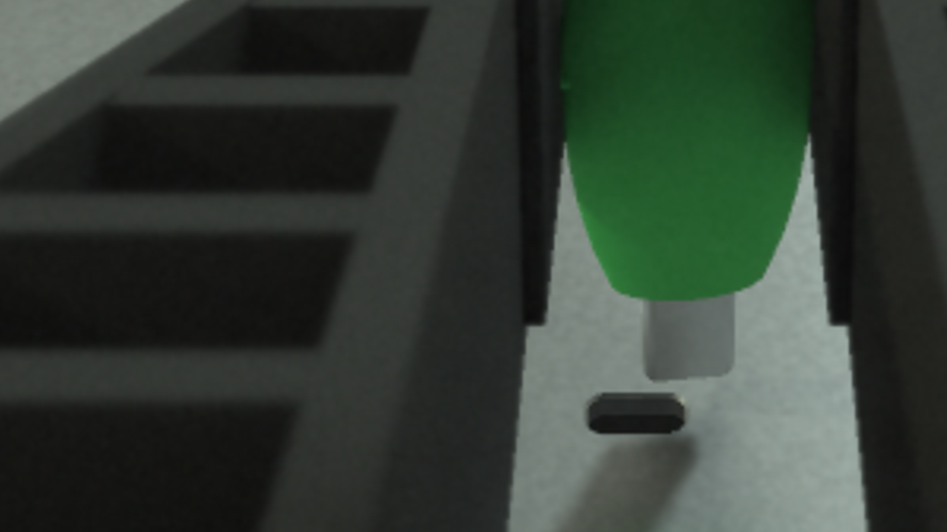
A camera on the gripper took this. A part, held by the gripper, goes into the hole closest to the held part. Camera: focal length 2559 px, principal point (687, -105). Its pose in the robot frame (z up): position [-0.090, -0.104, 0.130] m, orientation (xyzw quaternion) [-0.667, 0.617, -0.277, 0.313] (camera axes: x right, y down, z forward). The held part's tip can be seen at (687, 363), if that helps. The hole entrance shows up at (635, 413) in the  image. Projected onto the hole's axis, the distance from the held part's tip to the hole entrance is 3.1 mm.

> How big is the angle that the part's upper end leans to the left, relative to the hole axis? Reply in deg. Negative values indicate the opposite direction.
-1
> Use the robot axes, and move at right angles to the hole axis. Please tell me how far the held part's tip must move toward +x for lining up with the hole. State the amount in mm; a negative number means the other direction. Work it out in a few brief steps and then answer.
Move to the right ≈ -3.1 mm, along [0.12, -0.99, 0.00]
Move further from the camera ≈ -1.0 mm, along [0.99, 0.12, 0.00]
x: -3.1 × 0.12 + -1.0 × 0.99 = -1.4 mm
Answer: -1.4
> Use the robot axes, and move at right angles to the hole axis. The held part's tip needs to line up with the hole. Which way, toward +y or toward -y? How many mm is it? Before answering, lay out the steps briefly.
Move to the right ≈ -3.1 mm, along [0.12, -0.99, 0.00]
Move further from the camera ≈ -1.0 mm, along [0.99, 0.12, 0.00]
y: -3.1 × -0.99 + -1.0 × 0.12 = 2.9 mm
Answer: 2.9 mm +y
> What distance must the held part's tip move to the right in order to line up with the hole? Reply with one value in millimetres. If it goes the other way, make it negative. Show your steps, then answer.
Tip at (687, 363), hole at (635, 413)
Gap along the axis ≈ 3.1 mm
Pushed straight in, it lands at (688, 397)
Its miss has a component of 53.5 px to the right
Scale that way ≈ 17.12 px/mm
Offset = 53.5 / 17.12 = 3.1 mm
Answer: -3.1
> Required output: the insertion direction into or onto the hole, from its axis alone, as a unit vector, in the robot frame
[0.00, 0.00, -1.00]
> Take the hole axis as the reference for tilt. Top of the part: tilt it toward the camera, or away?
Away
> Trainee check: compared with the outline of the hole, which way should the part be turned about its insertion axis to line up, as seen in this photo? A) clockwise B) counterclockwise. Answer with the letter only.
A
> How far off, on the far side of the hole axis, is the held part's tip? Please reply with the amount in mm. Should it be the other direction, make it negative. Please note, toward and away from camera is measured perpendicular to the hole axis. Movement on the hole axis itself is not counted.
1.0
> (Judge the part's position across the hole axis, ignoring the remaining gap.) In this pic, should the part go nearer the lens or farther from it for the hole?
Nearer
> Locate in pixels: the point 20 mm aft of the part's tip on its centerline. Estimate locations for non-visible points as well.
(687, 139)
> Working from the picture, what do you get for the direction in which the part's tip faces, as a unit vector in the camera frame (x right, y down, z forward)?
[0.00, 0.71, 0.70]
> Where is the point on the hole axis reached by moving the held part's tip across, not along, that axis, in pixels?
(634, 380)
